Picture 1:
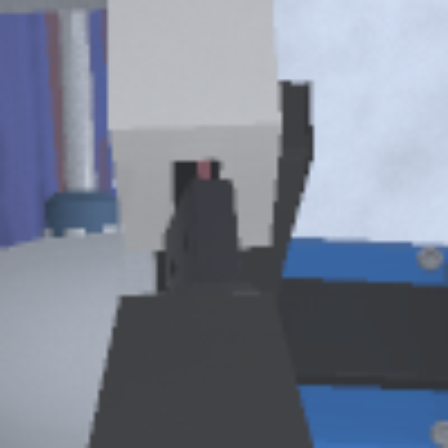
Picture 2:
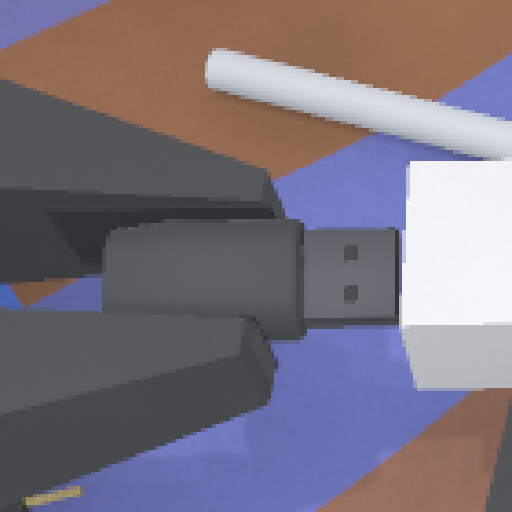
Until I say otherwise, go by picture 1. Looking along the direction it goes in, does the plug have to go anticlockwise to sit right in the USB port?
Yes
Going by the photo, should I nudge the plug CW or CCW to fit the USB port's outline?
Nudge it 15.6° CCW.
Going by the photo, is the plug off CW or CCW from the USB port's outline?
It's off 15.6° CW.
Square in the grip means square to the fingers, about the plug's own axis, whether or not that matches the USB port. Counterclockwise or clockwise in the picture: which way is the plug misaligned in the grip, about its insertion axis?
clockwise
